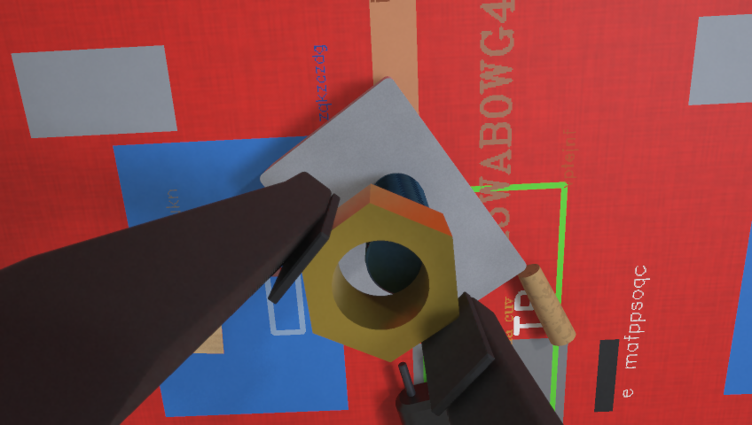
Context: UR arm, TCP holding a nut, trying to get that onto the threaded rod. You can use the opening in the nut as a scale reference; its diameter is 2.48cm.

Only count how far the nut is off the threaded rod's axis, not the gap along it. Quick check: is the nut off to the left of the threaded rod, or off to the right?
It's off to the left.
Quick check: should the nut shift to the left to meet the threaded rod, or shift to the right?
It should shift to the right.
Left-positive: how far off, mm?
7.0 mm
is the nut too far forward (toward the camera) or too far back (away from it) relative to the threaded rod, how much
too far forward, 2.4 mm
